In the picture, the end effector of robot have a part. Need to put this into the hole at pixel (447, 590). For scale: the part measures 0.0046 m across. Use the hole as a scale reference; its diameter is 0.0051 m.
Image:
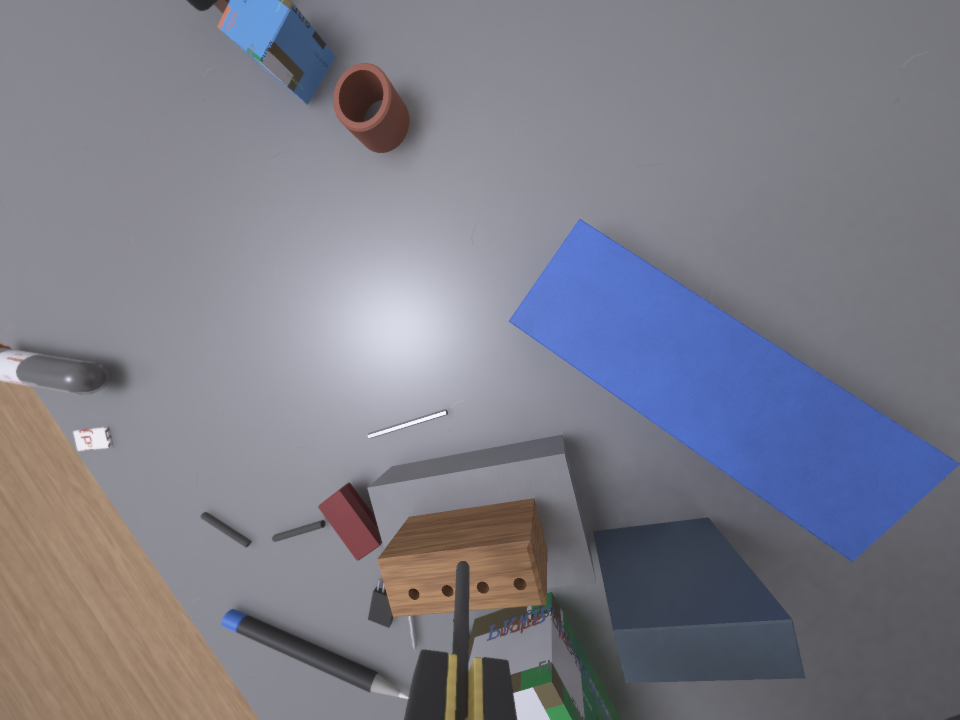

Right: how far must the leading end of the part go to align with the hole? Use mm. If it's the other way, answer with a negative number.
-1.6

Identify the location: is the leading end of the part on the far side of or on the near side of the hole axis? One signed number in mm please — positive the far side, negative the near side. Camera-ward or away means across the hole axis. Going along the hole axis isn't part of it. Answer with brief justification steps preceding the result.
Tip at (463, 562), hole at (447, 590)
Gap along the axis ≈ 13.6 mm
Pushed straight in, it lands at (471, 539)
Its miss has a component of 57.1 px to the near side
Scale that way ≈ 2.24 px/mm
Offset = 57.1 / 2.24 = 25.5 mm
Answer: -25.5

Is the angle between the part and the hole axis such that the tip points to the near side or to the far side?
near side

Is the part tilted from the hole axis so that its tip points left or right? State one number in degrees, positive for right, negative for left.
-17
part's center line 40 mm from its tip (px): (458, 710)
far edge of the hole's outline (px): (445, 596)
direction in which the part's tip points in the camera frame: [-0.02, -0.39, 0.92]
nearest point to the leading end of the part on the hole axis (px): (436, 618)
